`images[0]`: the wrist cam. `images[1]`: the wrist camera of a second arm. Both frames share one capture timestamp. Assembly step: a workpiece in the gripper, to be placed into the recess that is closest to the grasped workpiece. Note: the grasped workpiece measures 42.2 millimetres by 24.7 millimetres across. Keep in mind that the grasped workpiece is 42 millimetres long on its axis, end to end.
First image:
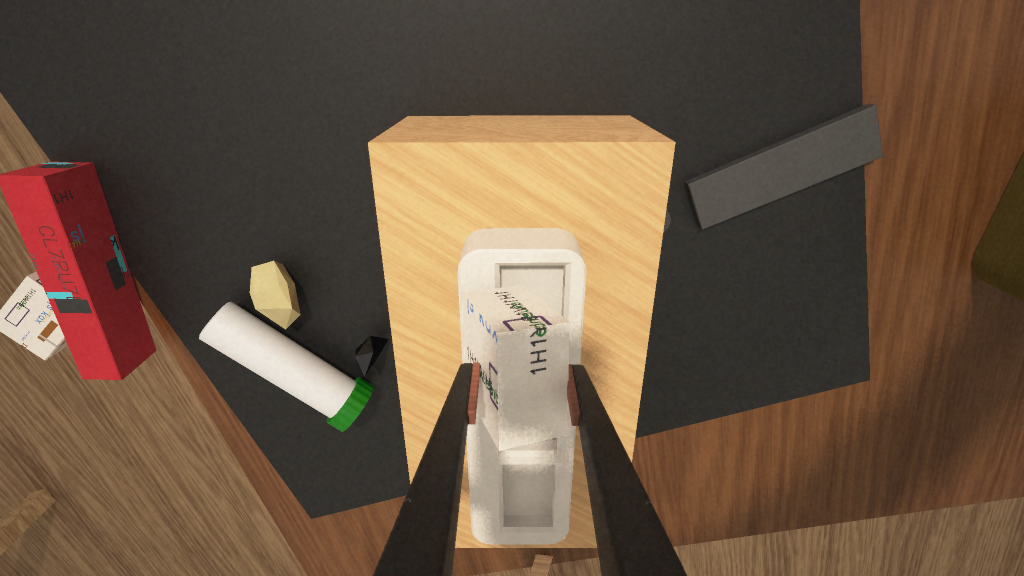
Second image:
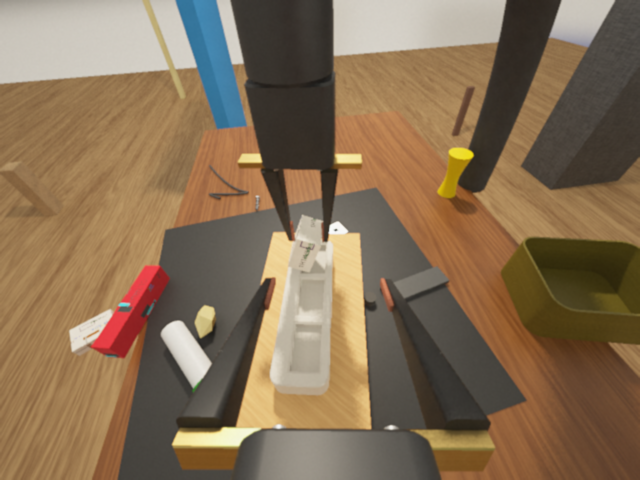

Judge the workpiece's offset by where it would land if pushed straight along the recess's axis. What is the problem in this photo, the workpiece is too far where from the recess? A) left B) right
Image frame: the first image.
A
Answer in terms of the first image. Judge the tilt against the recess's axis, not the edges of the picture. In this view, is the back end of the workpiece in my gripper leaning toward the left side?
No
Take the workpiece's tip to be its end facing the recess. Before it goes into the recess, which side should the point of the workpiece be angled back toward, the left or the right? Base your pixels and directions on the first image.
It should be angled back toward the right.
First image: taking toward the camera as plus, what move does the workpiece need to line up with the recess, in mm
+5.6 mm
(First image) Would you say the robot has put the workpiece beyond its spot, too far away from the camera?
Yes
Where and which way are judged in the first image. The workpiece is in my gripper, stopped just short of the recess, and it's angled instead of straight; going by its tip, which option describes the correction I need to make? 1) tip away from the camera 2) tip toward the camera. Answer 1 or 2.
2
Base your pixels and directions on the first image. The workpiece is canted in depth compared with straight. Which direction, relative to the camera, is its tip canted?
Away from the camera
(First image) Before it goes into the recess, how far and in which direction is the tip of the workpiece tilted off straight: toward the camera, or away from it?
7° away from the camera
